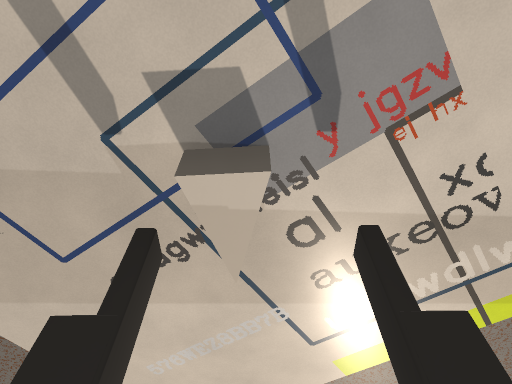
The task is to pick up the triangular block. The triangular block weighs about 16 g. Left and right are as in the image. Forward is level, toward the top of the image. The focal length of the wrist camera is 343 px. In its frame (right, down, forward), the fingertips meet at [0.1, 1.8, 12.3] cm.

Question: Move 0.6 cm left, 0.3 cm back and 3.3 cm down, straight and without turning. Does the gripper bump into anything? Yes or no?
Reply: Yes
